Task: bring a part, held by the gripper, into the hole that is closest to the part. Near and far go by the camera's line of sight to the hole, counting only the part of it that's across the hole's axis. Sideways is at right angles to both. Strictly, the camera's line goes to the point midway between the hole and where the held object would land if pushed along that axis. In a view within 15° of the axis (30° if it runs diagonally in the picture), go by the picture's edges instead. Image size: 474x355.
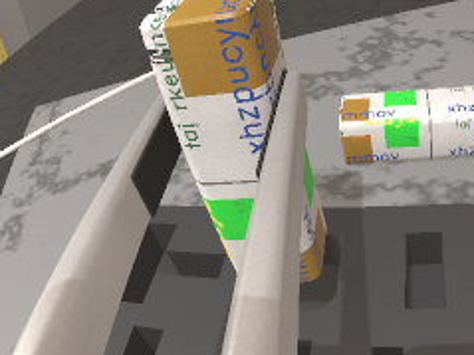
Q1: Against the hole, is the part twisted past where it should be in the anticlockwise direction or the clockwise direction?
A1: anticlockwise
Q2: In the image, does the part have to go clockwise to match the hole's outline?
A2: Yes.
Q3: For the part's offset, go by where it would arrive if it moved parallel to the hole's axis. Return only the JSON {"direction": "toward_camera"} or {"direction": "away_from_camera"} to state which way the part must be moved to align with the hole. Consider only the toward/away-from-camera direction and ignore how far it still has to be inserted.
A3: {"direction": "away_from_camera"}
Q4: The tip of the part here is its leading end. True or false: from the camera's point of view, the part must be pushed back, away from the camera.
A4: True
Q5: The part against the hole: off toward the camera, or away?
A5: toward the camera
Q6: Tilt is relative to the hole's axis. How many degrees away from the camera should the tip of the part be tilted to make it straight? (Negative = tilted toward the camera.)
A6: 2°
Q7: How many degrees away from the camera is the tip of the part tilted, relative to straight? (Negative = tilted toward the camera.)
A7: -2°
